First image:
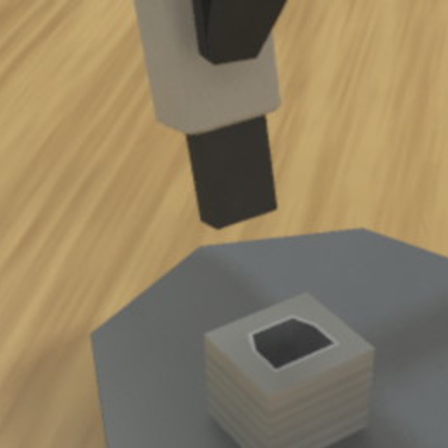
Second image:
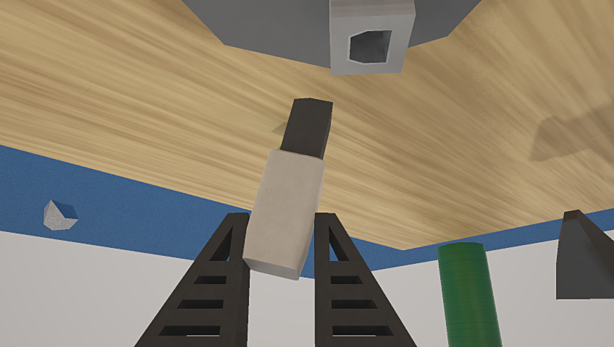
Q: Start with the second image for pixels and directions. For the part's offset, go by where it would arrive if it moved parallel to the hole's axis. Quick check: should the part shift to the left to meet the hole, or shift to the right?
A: It should shift to the right.

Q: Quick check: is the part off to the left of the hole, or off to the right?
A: It's off to the left.

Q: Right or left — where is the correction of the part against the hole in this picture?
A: Right

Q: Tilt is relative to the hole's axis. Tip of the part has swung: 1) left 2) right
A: 2

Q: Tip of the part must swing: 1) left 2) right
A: 1

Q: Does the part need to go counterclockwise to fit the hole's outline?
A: Yes

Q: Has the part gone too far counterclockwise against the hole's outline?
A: No

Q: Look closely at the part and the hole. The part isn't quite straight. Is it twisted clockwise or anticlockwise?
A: clockwise
